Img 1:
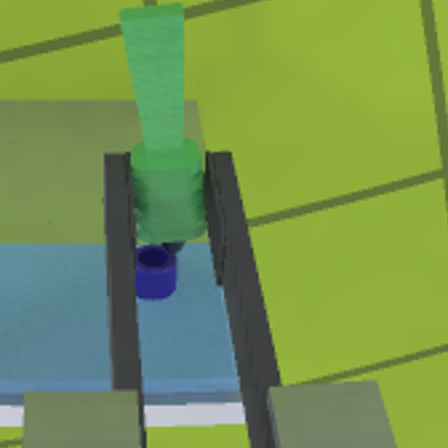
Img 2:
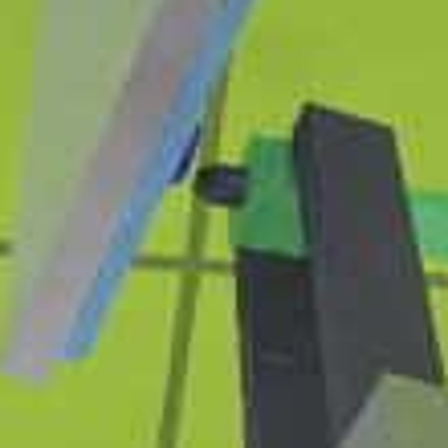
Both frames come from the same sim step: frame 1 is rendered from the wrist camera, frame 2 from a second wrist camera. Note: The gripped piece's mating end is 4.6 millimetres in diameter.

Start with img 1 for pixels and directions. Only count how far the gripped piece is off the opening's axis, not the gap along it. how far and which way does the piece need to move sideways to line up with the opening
3.3 mm left
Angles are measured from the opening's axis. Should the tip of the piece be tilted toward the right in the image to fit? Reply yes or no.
no
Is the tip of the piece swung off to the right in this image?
Yes.
